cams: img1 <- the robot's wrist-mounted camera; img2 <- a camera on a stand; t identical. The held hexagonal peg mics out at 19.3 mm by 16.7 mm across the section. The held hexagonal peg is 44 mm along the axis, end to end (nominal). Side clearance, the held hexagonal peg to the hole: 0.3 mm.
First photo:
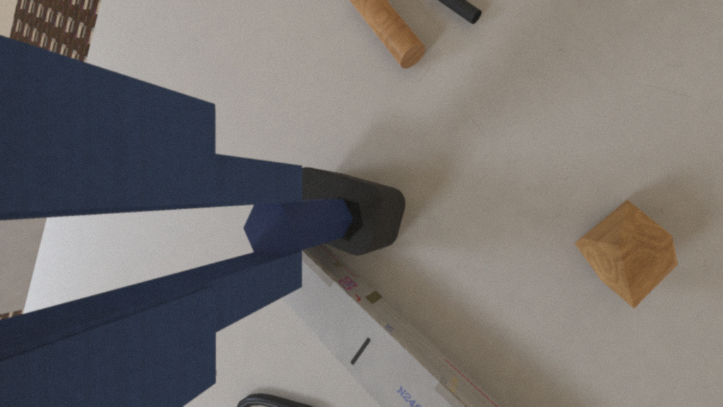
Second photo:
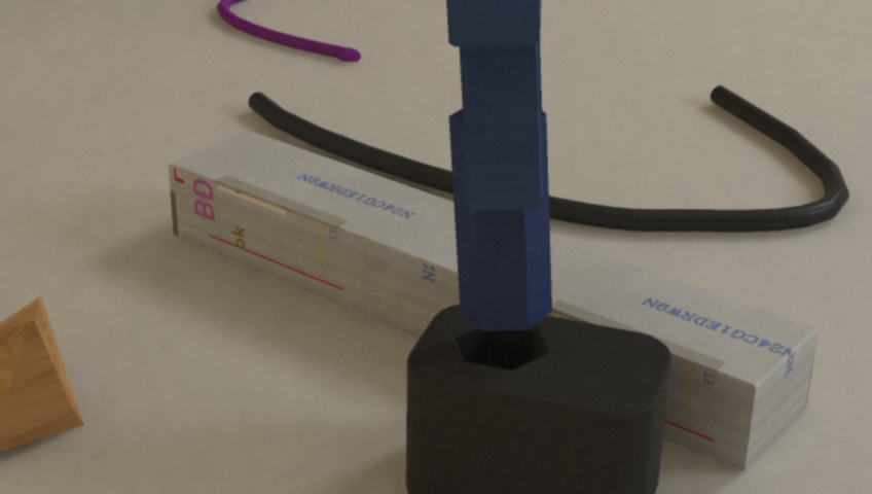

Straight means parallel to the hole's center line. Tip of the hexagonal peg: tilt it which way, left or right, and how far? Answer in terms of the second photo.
4° to the left
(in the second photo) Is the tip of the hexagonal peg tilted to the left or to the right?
The tip is tilted to the right.
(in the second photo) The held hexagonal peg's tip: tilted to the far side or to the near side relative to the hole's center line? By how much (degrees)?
near side, 2°
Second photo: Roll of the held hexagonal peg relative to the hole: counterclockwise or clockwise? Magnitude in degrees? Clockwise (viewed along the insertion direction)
counterclockwise, 15°
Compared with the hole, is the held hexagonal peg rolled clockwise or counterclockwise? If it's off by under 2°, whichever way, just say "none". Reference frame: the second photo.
counterclockwise
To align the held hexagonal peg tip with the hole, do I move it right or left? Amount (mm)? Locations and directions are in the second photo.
left, 1.0 mm
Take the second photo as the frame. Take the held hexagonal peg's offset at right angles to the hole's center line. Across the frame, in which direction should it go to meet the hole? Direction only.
left
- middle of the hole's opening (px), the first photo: (344, 218)
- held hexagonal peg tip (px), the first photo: (333, 217)
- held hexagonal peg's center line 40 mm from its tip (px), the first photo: (275, 228)
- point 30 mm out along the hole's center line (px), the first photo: (304, 221)
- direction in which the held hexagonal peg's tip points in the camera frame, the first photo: [0.37, -0.01, 0.93]
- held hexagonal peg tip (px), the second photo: (506, 311)
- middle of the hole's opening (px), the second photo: (499, 342)
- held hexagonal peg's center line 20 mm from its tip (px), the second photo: (502, 224)
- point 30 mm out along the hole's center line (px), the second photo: (505, 216)
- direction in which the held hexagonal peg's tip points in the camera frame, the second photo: [0.06, 0.90, 0.42]
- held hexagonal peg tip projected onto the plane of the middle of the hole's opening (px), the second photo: (504, 344)
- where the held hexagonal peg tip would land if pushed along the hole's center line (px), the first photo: (342, 217)
